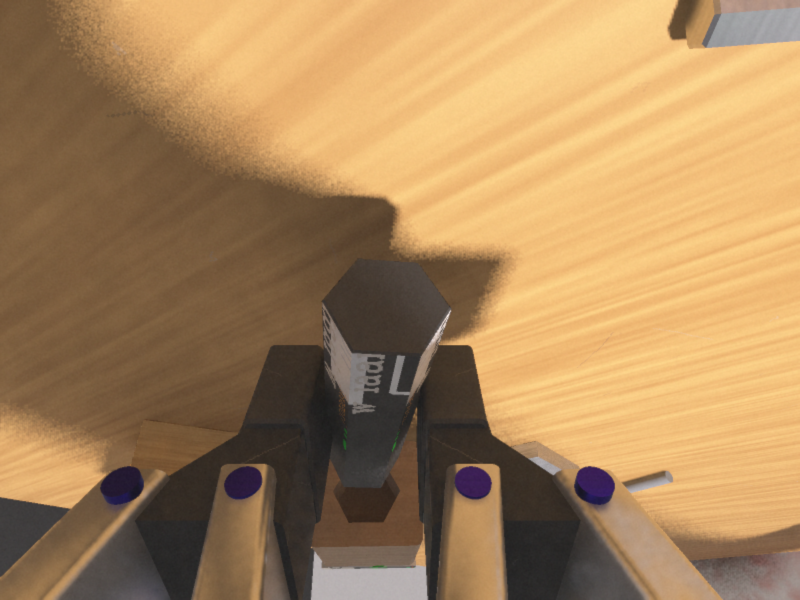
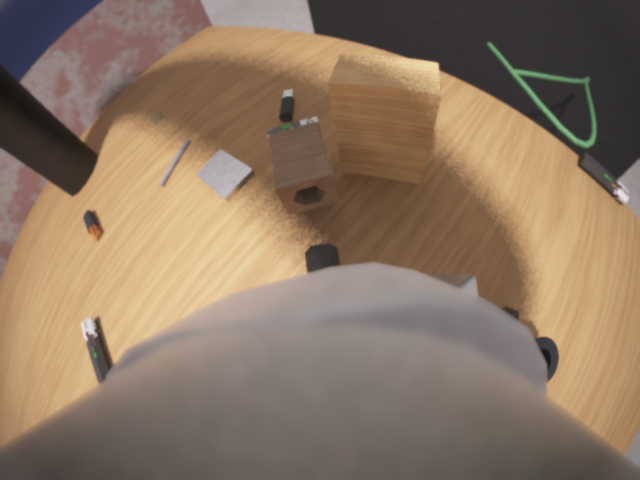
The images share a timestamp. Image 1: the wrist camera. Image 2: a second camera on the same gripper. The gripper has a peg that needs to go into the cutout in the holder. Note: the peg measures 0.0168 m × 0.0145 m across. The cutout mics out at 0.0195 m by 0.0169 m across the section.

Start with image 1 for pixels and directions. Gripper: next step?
Swing the peg's rear end 4° to the left, pivoting on its tip. Then guide it straight in.
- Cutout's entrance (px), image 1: [366, 491]
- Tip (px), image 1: [363, 455]
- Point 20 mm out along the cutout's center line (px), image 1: [364, 471]
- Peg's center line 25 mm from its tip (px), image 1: [369, 417]
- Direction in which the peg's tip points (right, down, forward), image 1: [-0.11, 0.56, 0.82]
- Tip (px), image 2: [320, 249]
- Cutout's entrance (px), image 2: [309, 196]
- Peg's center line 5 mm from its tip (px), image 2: [322, 258]
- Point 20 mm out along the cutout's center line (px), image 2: [316, 227]
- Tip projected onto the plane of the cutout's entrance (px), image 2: [309, 196]
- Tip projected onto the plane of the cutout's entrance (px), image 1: [366, 489]
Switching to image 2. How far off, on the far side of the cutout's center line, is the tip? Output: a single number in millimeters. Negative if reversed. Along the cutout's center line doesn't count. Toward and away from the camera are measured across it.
0.3
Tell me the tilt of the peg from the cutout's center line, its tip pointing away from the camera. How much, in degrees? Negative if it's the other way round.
0
